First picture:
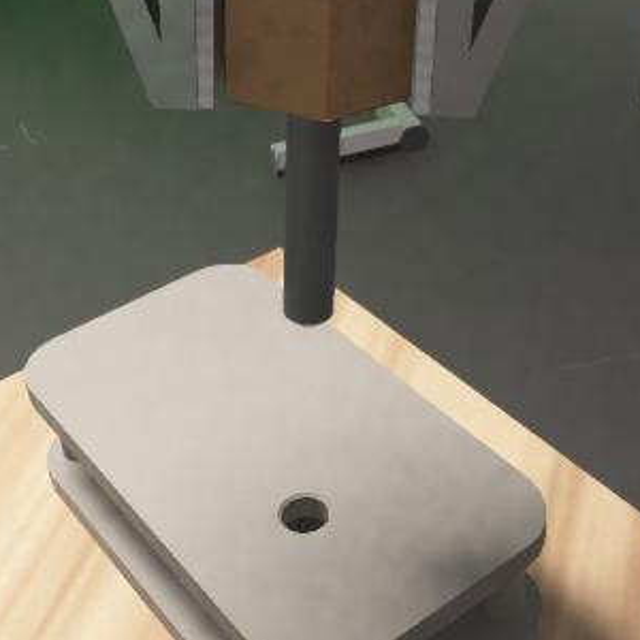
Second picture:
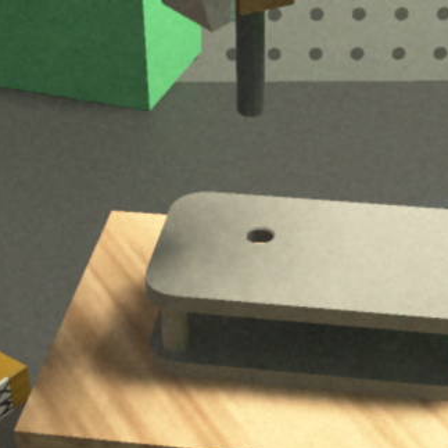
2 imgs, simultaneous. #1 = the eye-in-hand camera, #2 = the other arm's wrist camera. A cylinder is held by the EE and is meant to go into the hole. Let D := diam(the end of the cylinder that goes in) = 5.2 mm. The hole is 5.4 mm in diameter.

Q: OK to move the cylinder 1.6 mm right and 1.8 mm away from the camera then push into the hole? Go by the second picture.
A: Not yet. Tilt the cylinder's top 8° away from the camera, pivoting on its leading end. Then make that move, and slide it straight in.
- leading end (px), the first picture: (308, 318)
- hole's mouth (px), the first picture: (304, 512)
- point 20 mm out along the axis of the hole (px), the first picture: (290, 378)
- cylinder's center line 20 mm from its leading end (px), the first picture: (313, 138)
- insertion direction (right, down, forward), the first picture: [0.07, 0.83, 0.55]
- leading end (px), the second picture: (250, 112)
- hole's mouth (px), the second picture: (259, 234)
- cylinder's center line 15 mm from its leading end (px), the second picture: (250, 41)
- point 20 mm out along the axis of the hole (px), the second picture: (259, 145)
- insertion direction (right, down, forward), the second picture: [0.01, 0.77, 0.64]
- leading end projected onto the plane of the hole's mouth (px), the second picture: (251, 239)
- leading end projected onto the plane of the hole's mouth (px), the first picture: (325, 510)
